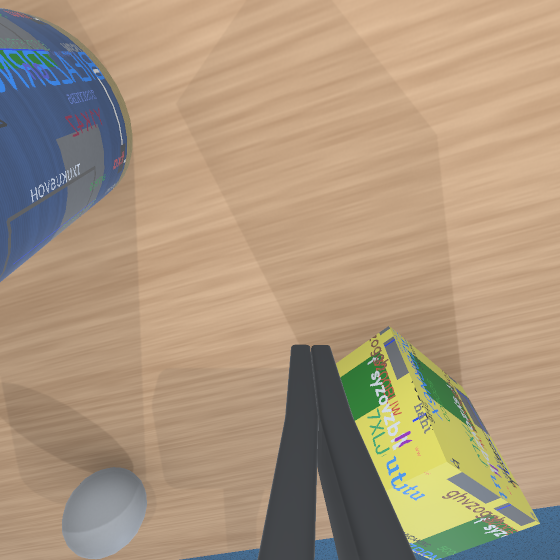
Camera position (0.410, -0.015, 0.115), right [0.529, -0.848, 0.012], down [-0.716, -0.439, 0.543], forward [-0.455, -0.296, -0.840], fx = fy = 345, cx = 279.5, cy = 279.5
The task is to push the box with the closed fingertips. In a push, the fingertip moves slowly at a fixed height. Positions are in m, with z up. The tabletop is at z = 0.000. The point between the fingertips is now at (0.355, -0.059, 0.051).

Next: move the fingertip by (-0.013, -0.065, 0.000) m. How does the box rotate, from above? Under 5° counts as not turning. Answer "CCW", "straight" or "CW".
CW

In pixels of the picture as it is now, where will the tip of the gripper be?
(446, 460)

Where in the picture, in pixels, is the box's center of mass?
(410, 439)

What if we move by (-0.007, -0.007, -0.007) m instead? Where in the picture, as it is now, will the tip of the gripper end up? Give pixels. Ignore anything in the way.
(311, 374)

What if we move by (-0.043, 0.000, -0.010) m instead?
(235, 420)

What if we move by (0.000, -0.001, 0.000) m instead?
(311, 369)

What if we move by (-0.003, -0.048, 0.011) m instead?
(444, 463)

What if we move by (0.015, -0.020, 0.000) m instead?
(404, 361)

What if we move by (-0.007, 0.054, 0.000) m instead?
(95, 299)

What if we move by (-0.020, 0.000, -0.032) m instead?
(270, 334)

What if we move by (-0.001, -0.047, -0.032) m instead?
(400, 351)
